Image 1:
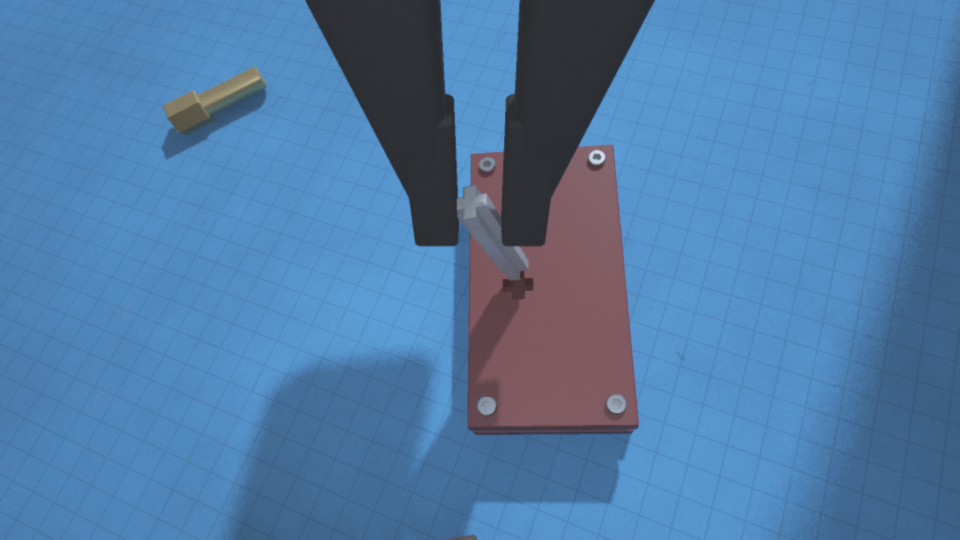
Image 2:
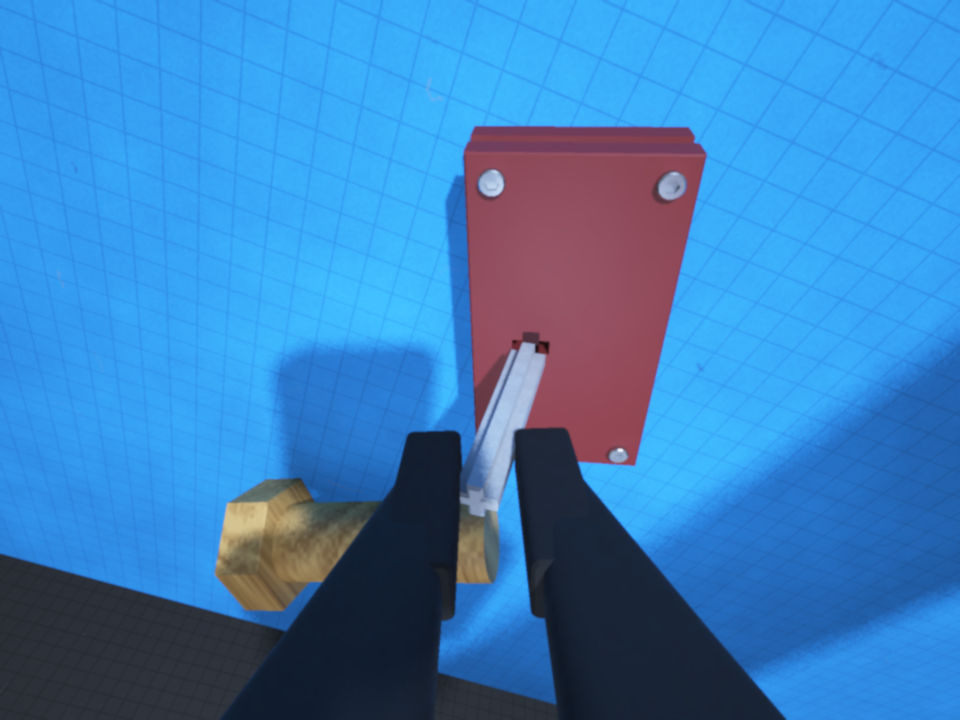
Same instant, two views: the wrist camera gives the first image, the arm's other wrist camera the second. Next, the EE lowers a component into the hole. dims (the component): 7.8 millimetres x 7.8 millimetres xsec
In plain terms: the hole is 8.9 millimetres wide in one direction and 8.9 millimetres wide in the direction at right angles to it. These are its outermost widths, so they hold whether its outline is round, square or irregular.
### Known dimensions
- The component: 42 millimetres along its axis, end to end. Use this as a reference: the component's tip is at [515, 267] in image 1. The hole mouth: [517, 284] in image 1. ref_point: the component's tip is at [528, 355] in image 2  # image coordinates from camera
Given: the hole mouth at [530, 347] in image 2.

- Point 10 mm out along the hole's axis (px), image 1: [515, 272]
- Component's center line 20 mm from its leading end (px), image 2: [506, 415]
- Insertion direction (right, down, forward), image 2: [0.11, -0.62, 0.78]
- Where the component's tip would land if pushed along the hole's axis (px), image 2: [530, 338]
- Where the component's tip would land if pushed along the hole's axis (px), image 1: [517, 276]
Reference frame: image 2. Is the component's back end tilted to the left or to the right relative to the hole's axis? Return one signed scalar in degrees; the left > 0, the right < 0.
10
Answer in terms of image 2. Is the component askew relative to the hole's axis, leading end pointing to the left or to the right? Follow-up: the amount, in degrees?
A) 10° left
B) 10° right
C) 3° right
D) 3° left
B
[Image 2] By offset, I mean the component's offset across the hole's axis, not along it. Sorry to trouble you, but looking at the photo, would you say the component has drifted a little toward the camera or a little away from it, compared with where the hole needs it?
toward
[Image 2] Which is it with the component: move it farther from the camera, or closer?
Move it farther from the camera, 3 mm.
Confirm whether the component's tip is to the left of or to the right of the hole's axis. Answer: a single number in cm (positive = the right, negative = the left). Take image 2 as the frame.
0.0
